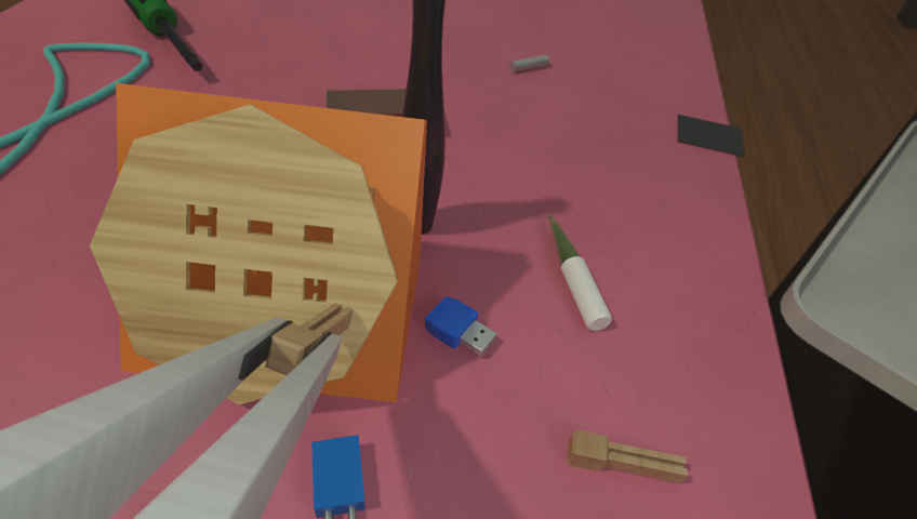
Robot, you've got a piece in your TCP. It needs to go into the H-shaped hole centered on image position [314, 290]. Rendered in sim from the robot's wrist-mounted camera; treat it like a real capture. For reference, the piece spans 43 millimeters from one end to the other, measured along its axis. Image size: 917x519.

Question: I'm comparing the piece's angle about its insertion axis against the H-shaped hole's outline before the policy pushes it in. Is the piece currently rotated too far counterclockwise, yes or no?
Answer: No.
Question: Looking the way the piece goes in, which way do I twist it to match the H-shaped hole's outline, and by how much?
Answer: Counterclockwise, 10°
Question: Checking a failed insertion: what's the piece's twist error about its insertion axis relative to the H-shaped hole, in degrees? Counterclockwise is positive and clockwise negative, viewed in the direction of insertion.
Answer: -10°
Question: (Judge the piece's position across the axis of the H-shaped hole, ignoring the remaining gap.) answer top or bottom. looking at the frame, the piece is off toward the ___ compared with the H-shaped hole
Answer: bottom
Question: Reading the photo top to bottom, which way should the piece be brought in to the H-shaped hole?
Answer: Toward the top
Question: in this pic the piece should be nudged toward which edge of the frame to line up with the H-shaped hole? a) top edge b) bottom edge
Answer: a
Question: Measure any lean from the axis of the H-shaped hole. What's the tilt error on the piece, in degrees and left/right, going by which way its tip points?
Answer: 9° right
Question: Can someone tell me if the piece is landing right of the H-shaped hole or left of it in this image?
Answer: It's landing right of it.
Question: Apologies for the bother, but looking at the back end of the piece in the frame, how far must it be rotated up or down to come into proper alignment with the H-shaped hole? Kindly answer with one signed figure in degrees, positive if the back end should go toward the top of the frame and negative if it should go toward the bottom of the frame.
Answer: -2°
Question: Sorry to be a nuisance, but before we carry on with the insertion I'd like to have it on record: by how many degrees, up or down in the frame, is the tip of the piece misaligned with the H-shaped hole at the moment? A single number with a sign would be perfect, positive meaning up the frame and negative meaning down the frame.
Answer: -2°
